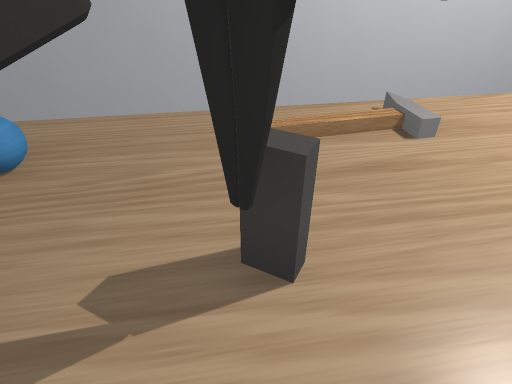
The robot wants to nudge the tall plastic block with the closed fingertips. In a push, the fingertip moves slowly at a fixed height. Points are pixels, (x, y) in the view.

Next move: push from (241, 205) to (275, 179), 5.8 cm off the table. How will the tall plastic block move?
It starts to tip over.
